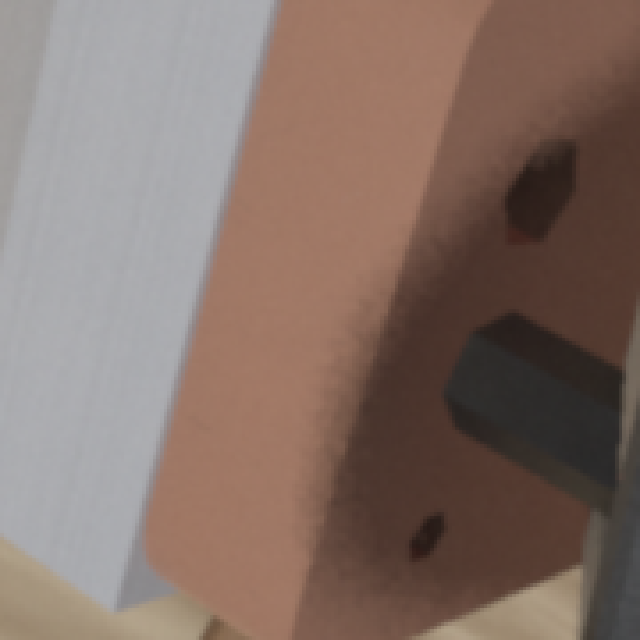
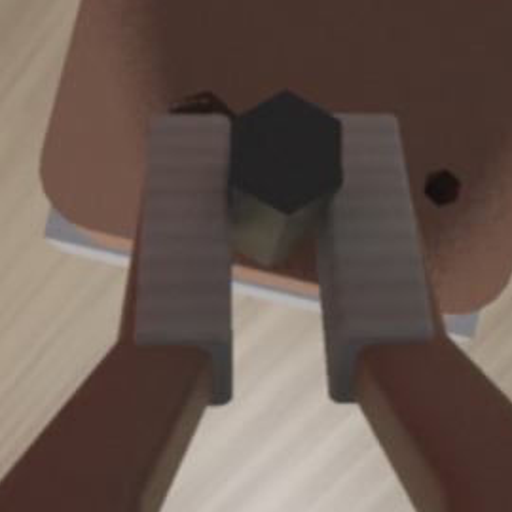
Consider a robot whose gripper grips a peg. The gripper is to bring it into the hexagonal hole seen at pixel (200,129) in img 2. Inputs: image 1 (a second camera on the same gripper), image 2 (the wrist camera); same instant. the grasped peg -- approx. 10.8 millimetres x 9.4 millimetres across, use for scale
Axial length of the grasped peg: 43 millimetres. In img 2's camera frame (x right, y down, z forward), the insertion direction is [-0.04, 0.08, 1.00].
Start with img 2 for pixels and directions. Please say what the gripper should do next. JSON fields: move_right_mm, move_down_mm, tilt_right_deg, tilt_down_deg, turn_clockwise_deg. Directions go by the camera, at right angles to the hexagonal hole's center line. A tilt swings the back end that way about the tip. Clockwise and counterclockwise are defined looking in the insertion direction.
{"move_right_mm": -9.0, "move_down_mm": -14.6, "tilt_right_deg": 0, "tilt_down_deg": 0, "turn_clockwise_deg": 14}
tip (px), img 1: [484, 369]
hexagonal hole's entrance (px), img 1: [542, 192]
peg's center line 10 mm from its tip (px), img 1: [582, 424]
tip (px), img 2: [267, 226]
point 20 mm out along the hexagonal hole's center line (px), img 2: [194, 86]
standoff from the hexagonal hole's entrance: 7 mm
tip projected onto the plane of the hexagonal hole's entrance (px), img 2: [265, 233]
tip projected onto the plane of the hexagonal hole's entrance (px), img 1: [418, 332]
